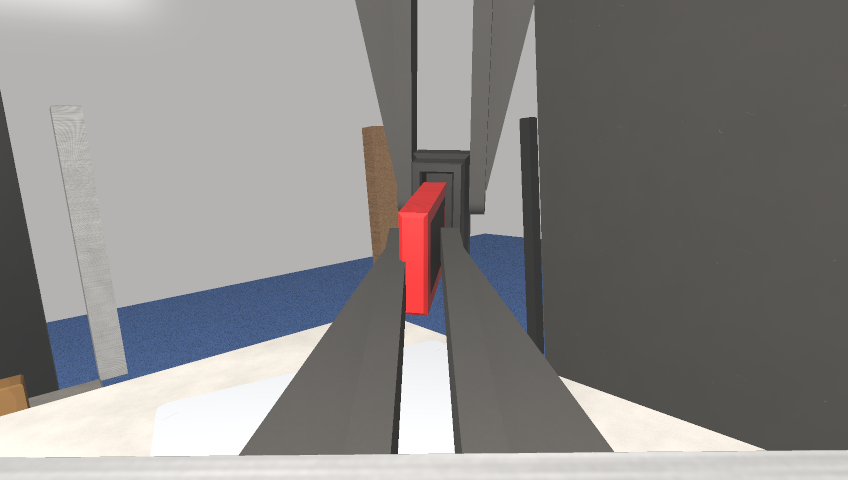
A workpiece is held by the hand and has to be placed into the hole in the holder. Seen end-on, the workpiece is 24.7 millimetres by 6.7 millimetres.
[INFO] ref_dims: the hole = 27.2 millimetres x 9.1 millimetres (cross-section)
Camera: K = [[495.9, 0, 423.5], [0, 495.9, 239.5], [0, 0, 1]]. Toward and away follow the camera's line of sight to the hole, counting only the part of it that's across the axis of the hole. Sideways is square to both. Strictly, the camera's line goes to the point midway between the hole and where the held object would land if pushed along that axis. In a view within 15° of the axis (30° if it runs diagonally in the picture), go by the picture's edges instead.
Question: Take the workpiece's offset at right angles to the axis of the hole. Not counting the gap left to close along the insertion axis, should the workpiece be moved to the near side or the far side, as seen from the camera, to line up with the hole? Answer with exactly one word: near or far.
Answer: near
